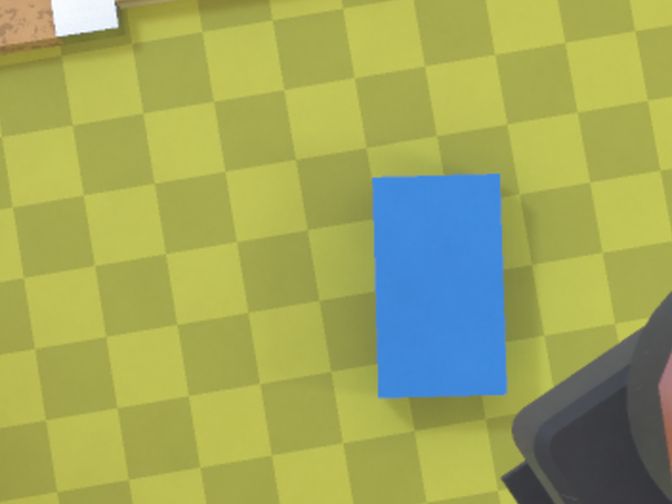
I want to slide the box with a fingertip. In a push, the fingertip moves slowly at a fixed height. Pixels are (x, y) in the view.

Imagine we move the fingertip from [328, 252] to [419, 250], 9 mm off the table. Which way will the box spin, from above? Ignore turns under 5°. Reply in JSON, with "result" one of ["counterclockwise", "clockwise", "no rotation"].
{"result": "clockwise"}

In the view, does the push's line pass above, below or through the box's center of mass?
Above it

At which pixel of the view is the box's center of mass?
[438, 286]

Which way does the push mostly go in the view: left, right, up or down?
right
